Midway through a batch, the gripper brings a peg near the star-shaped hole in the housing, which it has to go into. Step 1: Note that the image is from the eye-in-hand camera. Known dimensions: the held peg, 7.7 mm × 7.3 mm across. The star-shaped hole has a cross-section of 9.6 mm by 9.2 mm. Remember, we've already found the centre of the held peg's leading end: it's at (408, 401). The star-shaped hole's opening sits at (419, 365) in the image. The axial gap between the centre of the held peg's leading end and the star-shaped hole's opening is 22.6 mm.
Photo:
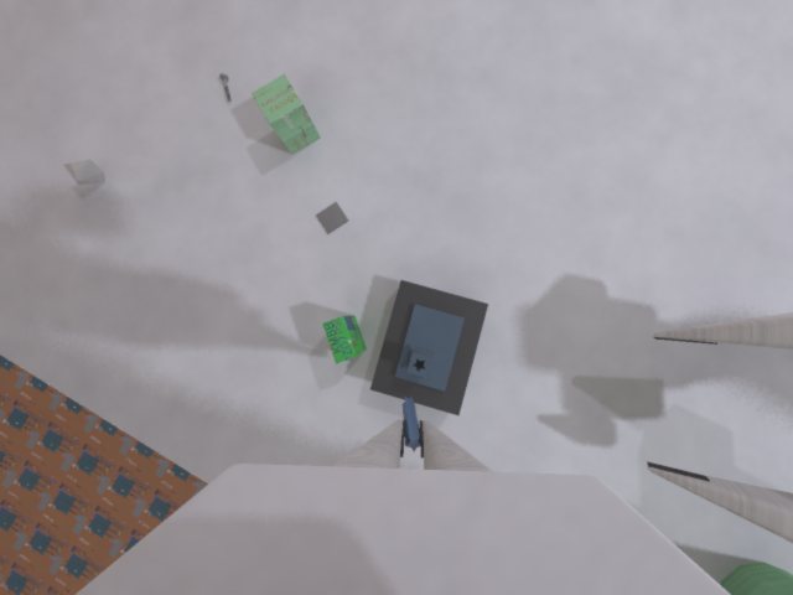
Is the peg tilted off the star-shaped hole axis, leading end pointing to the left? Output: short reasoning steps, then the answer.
Leading end at (408, 401)
30 mm back along its center line: (411, 426)
If it were straight, that would be at (407, 420)
The difference has a component of 4.6 px to the right
At about 1.98 px/mm, that's 4.6 / 1.98 = 2.3 mm
Its back end leans asin(2.3 / 30) = 4° that way, so its leading end points to the left
So: yes
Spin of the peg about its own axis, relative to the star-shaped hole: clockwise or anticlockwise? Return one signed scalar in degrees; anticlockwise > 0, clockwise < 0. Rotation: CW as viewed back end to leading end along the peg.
15
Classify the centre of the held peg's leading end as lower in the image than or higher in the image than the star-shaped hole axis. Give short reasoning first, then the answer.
Leading end at (408, 401), star-shaped hole at (419, 365)
Gap along the axis ≈ 22.6 mm
Pushed straight in, it lands at (409, 391)
Its miss has a component of 26.6 px toward the bottom of the picture
Scale that way ≈ 1.46 px/mm
Offset = 26.6 / 1.46 = 18.2 mm
So: lower
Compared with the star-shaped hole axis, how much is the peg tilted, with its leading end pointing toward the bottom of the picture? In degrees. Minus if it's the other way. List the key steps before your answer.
Leading end at (408, 401)
30 mm back along its center line: (411, 426)
If it were straight, that would be at (407, 420)
The difference has a component of 6.0 px toward the bottom of the picture
At about 2.04 px/mm, that's 6.0 / 2.04 = 2.9 mm
Its back end leans asin(2.9 / 30) = 6° that way, so its leading end points toward the top of the picture
So: -6
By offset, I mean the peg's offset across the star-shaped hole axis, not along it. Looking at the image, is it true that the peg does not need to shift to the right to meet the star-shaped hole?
No
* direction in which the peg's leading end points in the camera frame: [-0.05, -0.04, 1.00]
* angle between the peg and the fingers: 7°
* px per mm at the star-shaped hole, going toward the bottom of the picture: 1.5
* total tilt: 7°
